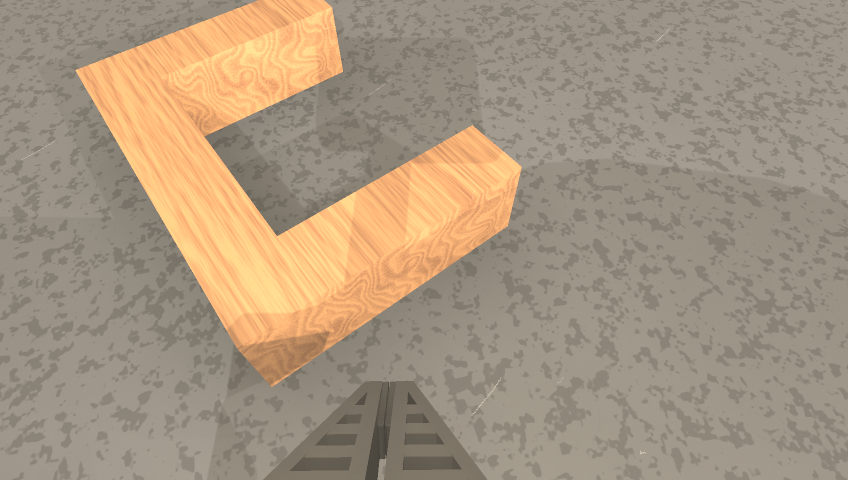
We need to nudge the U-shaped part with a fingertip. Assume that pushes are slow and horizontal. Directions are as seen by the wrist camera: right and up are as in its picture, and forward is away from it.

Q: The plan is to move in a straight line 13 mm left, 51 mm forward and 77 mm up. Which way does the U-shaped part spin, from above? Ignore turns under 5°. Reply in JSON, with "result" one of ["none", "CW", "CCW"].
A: {"result": "CCW"}
